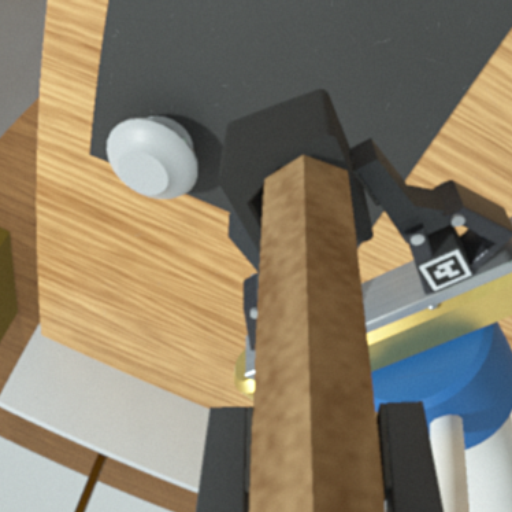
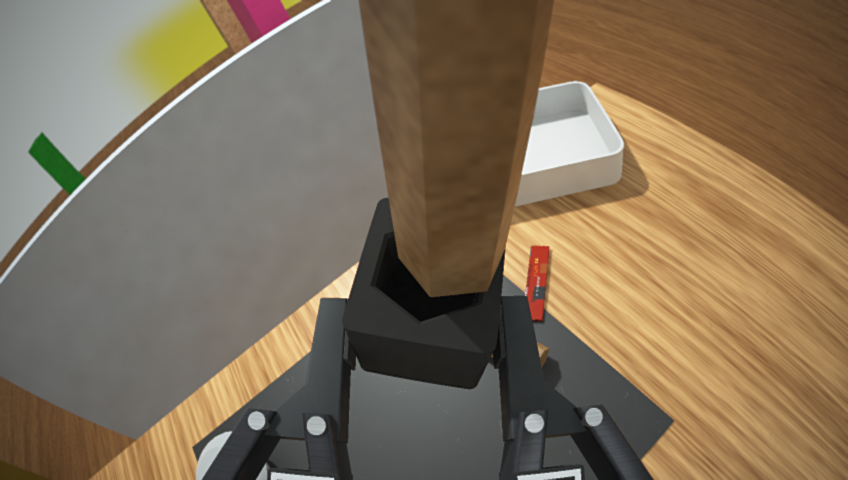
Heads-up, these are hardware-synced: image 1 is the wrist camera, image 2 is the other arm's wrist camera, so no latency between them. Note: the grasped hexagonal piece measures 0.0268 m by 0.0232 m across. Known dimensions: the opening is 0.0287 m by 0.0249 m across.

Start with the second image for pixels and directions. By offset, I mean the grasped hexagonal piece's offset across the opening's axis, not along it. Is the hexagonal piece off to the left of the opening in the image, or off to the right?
It's off to the right.
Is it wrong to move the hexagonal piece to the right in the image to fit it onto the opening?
Yes
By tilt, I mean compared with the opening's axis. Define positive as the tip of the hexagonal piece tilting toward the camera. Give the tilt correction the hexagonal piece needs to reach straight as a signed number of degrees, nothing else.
2
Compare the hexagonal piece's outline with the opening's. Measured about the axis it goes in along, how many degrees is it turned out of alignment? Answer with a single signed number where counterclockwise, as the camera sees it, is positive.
-15 degrees
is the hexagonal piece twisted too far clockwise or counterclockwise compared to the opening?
clockwise
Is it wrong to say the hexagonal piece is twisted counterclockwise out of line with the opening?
Yes
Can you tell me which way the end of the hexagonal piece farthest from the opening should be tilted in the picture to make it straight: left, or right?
Right
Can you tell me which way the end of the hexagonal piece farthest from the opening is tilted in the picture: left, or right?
Left
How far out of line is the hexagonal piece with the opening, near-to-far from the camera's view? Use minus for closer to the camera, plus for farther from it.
+4.1 mm
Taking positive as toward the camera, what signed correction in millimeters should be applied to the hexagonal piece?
+4.1 mm
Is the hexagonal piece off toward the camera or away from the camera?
away from the camera
